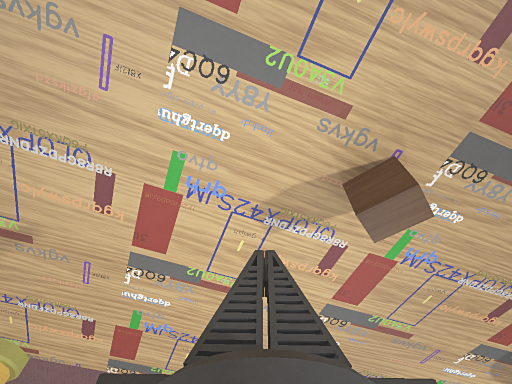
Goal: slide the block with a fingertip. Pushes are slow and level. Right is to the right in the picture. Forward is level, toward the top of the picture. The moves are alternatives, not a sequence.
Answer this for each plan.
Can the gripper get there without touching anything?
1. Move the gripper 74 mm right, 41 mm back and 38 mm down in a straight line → Yes
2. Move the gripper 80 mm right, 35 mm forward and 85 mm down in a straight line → Yes
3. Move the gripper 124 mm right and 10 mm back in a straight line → Yes
